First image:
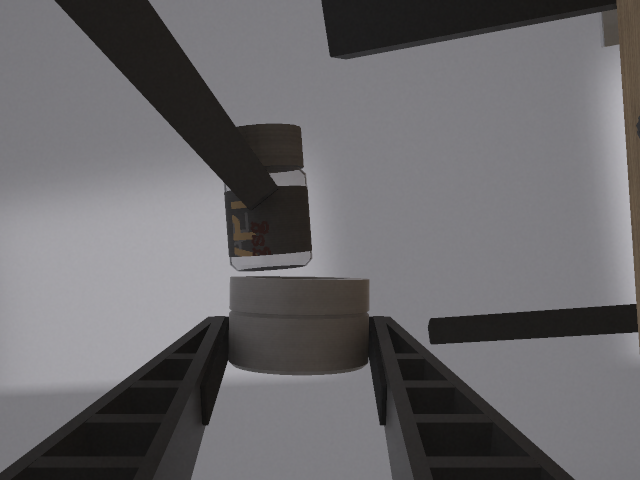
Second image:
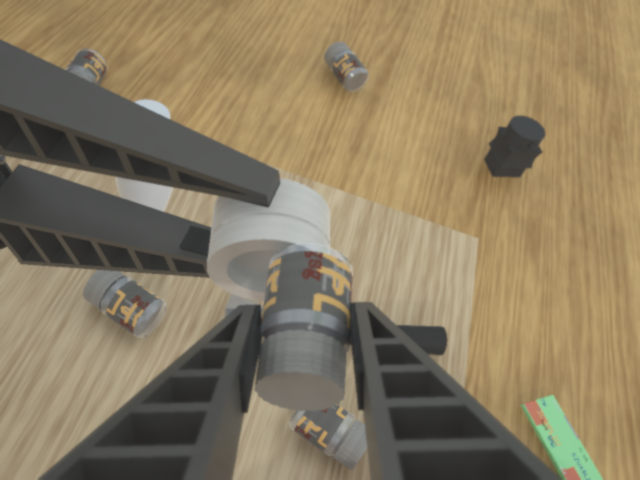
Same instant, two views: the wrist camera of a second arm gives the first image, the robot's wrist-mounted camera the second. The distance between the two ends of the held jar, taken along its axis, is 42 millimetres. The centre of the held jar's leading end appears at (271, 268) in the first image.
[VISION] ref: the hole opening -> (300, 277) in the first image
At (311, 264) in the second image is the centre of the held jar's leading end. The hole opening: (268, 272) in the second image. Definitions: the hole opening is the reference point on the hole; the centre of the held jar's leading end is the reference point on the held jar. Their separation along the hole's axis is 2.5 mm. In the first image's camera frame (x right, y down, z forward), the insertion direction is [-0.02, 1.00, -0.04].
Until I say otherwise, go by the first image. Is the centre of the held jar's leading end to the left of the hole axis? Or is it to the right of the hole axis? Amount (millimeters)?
left, 8.3 mm
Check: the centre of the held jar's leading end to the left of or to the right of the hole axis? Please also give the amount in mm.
left, 8.3 mm
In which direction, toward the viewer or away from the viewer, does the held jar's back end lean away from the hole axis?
toward
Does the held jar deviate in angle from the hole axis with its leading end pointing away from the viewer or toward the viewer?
away
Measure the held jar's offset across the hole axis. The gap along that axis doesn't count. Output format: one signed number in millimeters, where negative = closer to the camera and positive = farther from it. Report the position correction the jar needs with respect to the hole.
-14.6
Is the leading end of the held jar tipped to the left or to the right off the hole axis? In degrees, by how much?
right, 5°
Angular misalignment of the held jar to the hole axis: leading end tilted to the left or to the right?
right
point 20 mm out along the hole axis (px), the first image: (301, 206)
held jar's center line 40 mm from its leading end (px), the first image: (262, 136)
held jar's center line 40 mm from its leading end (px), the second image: (300, 386)
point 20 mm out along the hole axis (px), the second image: (265, 330)
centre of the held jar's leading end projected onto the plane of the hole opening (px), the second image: (311, 257)
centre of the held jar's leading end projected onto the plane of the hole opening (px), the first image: (271, 276)
